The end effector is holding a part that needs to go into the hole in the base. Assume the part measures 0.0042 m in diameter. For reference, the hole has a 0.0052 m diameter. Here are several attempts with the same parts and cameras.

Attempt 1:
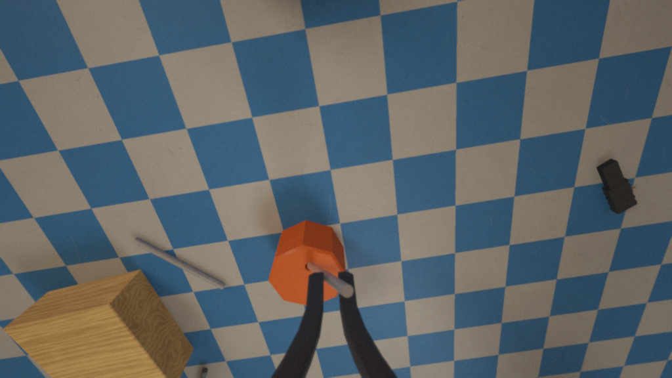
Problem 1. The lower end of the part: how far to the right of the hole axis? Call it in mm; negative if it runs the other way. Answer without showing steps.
0

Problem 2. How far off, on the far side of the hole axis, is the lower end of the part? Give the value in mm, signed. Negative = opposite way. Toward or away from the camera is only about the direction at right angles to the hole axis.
-2
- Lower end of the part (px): (310, 265)
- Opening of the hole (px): (310, 267)
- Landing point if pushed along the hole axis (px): (310, 264)
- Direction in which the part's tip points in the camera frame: [-0.28, 0.12, 0.95]

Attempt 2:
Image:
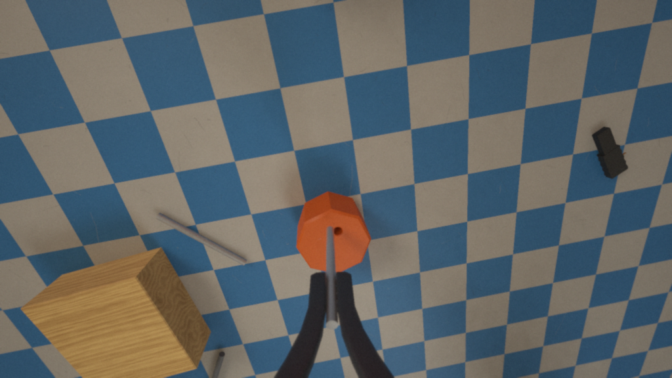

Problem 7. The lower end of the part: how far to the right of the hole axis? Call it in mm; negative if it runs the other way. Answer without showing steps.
-4

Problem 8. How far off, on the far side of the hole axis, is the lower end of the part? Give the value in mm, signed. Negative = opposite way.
-6
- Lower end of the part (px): (330, 229)
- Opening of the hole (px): (337, 231)
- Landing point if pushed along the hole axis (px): (329, 223)
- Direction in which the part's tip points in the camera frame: [-0.03, -0.40, 0.92]
